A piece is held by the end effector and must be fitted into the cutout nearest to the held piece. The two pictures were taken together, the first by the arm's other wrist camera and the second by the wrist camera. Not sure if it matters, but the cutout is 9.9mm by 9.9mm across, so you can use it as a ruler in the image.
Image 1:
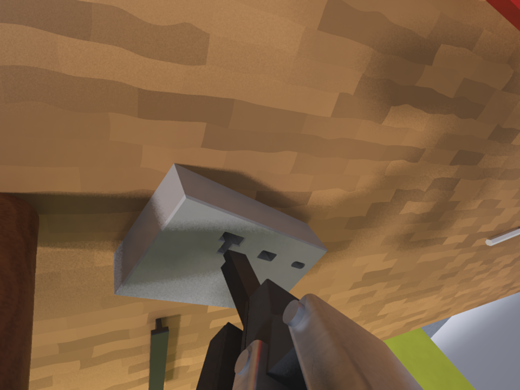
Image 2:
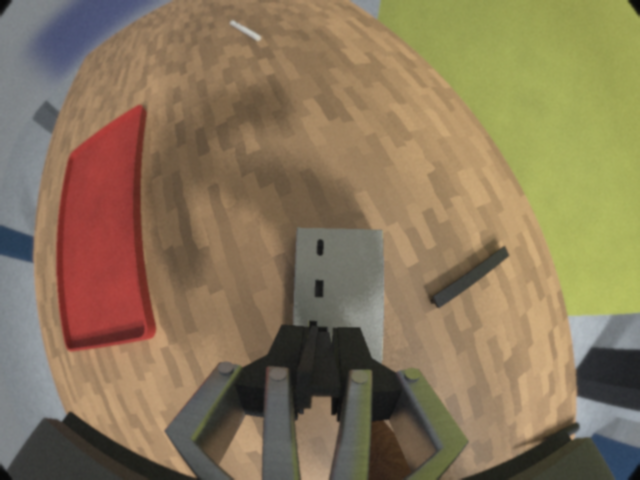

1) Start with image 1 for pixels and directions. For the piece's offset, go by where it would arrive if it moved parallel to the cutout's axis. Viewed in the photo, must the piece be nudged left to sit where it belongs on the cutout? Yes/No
No

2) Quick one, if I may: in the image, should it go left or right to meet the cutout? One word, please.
right
